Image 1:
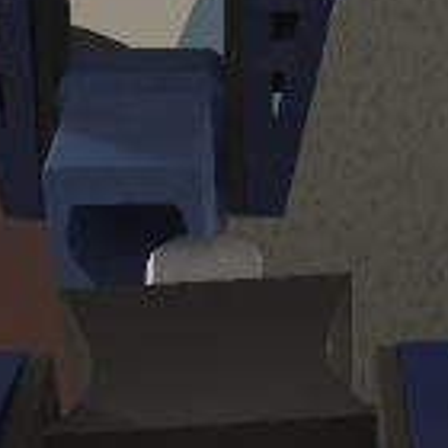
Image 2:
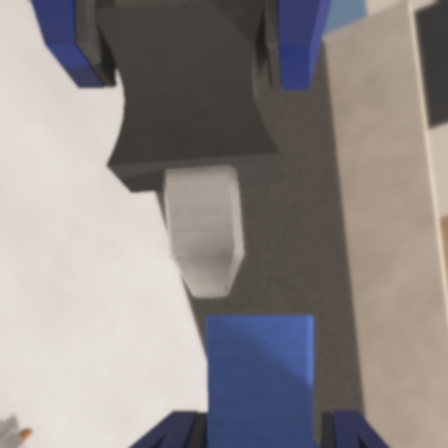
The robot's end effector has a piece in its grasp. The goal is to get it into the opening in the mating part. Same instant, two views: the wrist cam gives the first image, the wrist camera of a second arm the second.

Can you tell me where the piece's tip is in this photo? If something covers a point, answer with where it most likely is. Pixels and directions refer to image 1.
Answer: (204, 247)
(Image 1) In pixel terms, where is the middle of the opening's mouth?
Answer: (127, 239)
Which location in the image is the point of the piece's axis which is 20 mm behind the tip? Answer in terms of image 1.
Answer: (210, 360)
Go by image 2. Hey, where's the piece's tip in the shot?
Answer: (210, 295)
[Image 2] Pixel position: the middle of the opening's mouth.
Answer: (262, 320)
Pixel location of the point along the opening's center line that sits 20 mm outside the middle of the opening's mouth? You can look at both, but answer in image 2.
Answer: (261, 185)
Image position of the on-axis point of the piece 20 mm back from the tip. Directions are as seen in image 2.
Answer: (198, 158)
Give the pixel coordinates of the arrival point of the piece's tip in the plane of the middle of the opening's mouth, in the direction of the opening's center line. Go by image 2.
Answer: (211, 320)
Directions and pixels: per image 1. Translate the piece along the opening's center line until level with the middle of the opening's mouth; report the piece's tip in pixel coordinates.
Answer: (206, 230)
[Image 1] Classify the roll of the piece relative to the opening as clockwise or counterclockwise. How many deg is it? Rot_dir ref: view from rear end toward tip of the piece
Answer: Counterclockwise, 0.7 degrees
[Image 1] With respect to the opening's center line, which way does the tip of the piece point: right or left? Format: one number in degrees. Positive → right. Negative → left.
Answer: -4.3
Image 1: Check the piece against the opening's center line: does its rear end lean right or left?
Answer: Right
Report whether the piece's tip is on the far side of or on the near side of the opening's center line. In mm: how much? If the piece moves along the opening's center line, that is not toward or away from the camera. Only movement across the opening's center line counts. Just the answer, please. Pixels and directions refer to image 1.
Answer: Near side, 2.5 mm
